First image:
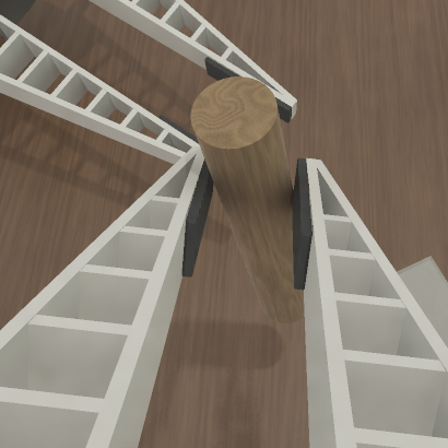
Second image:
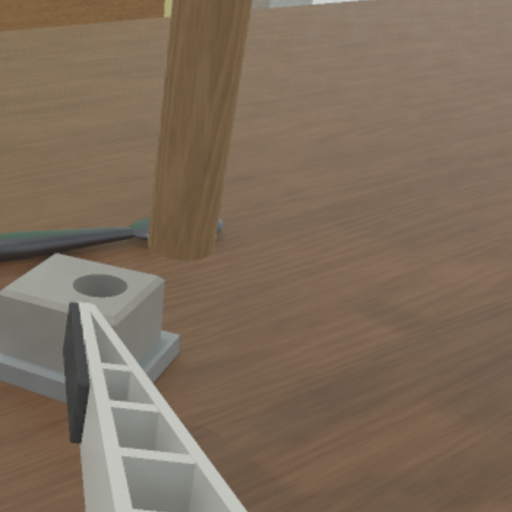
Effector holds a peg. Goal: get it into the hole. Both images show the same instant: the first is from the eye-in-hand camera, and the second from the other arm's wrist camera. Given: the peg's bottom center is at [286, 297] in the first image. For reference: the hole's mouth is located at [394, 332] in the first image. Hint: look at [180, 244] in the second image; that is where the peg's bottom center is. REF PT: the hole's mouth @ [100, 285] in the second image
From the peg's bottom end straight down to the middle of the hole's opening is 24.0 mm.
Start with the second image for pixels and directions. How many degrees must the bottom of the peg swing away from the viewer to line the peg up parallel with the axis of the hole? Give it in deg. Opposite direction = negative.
-6
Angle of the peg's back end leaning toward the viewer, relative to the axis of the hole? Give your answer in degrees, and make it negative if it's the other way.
6
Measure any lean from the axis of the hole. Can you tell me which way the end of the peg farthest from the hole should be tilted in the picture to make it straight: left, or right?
Left
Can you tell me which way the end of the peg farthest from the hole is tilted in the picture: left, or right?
Right
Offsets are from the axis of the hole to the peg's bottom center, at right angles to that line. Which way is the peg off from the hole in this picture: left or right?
right
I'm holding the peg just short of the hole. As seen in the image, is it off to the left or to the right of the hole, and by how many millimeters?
To the right, 20 mm
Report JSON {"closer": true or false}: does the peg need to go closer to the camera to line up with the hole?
{"closer": false}
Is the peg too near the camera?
Yes
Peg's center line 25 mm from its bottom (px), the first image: [276, 262]
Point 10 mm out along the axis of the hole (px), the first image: [399, 323]
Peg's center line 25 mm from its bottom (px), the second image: [193, 141]
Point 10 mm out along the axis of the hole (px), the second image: [101, 252]
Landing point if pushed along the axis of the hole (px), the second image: [173, 336]
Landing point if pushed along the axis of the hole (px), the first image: [286, 321]
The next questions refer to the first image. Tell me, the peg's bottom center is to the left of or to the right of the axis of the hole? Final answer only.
Left
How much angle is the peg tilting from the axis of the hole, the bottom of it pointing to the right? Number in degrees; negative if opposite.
6
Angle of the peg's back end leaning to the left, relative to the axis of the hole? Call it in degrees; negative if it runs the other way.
6
